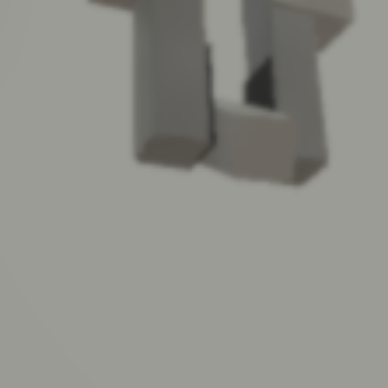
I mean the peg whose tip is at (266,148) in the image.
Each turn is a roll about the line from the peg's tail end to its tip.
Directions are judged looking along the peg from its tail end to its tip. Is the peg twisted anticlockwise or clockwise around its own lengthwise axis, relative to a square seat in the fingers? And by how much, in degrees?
5.4 deg clockwise

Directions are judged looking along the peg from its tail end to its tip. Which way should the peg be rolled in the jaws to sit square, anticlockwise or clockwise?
Anticlockwise
